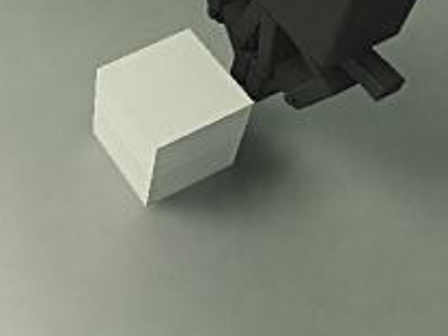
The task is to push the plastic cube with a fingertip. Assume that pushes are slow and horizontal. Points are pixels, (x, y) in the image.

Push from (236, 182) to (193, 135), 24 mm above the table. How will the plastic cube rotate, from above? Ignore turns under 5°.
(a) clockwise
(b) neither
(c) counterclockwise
b
